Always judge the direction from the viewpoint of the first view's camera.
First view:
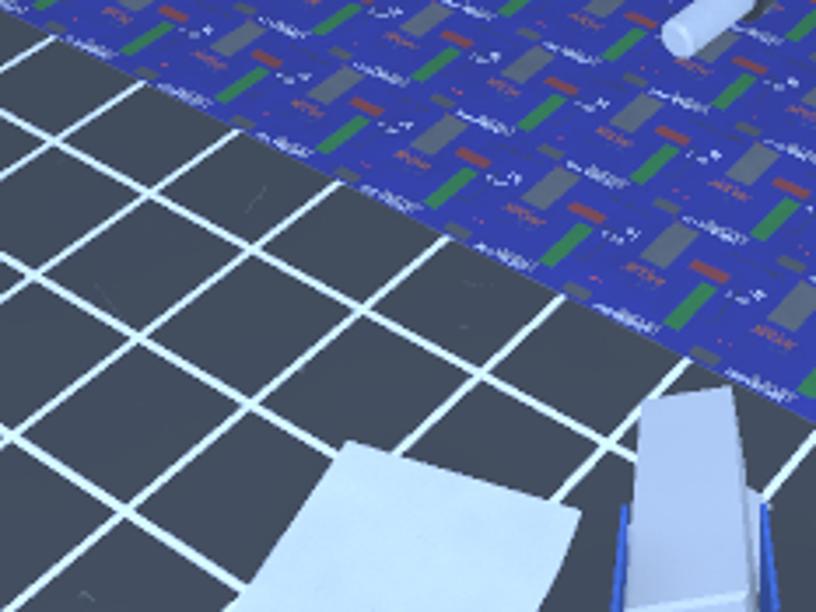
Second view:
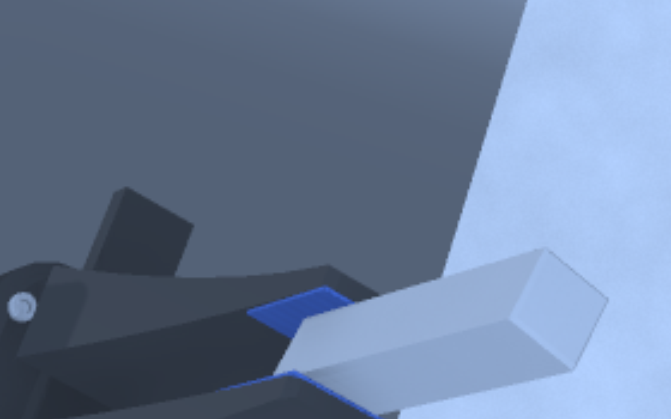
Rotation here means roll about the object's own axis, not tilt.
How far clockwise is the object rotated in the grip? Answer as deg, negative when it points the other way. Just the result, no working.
-9
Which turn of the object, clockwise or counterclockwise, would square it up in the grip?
clockwise
